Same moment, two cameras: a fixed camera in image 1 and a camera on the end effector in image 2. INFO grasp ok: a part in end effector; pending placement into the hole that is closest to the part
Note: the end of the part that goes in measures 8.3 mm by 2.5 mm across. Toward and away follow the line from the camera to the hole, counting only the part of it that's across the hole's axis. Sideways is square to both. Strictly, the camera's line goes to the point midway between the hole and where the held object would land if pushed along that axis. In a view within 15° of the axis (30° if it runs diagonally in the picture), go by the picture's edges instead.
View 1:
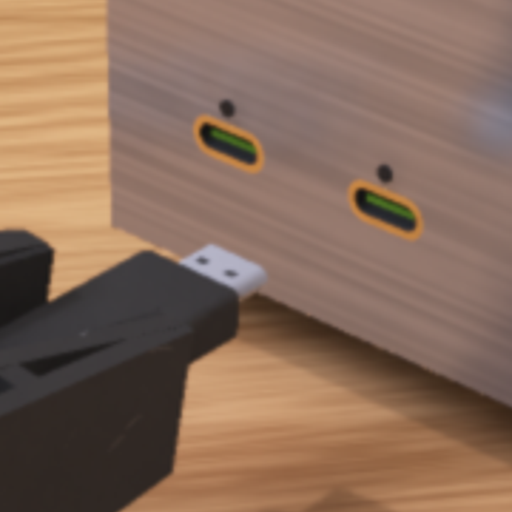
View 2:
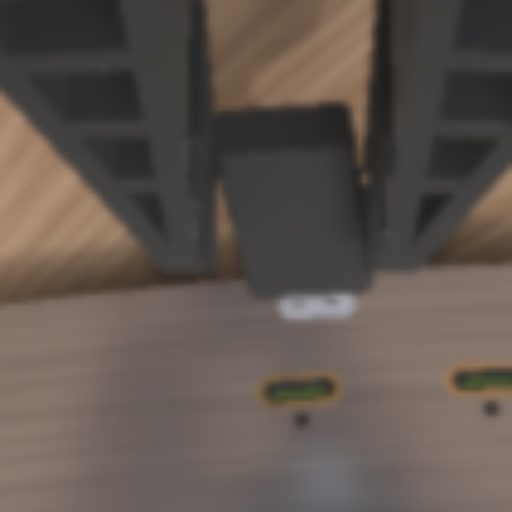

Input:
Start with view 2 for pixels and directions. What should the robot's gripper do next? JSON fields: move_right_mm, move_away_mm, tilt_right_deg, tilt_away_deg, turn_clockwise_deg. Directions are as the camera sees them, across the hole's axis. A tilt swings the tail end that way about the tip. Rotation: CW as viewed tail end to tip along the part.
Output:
{"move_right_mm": -2.8, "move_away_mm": 0.2, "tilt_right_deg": 4, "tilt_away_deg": 0, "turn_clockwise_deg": -3}
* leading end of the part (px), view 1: [237, 265]
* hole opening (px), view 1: [385, 209]
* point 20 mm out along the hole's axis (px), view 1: [251, 279]
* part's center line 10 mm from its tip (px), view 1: [171, 303]
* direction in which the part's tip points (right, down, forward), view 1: [0.52, -0.28, 0.81]
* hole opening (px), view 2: [299, 390]
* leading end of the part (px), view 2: [317, 309]
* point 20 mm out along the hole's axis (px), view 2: [292, 305]
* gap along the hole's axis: 19.2 mm
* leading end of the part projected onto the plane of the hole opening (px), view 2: [322, 390]
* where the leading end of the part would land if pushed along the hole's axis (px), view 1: [365, 199]
